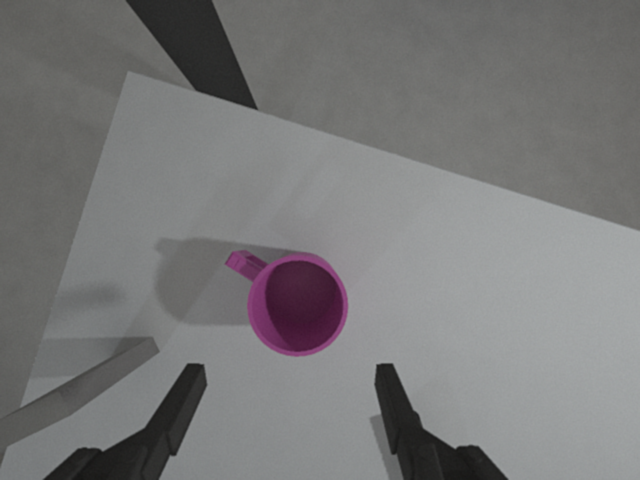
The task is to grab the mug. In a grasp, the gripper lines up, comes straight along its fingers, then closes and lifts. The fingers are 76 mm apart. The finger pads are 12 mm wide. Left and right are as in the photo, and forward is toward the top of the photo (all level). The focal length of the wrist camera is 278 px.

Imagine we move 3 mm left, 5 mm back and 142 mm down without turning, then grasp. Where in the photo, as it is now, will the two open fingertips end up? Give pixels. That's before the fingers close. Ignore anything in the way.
(260, 309) and (339, 309)

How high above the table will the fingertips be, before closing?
8 mm

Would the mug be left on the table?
No.
